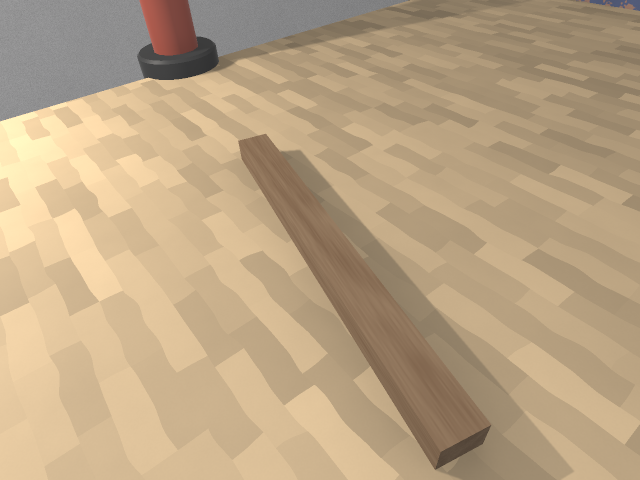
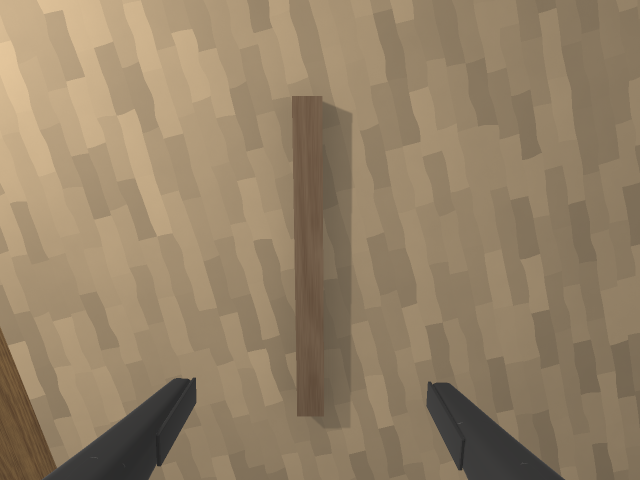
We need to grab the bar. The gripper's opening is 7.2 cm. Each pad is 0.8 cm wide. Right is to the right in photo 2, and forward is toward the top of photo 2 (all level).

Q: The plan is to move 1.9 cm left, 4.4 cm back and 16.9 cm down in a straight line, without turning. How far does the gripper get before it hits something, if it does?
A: All the way
